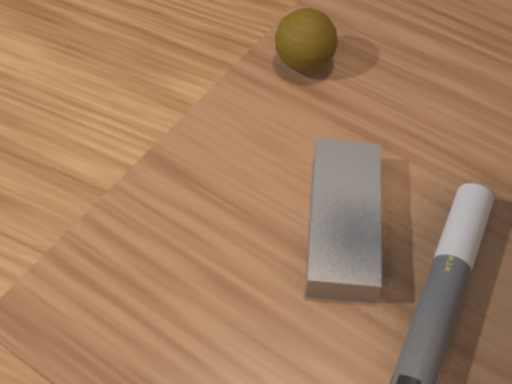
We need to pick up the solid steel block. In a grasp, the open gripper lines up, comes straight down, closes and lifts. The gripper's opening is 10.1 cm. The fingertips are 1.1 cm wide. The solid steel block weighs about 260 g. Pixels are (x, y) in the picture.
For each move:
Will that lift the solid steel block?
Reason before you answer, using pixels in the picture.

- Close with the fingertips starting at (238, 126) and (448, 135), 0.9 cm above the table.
Way in: clear.
Between the pads: nothing. They close 0.6 cm to the side of it.
Answer: No
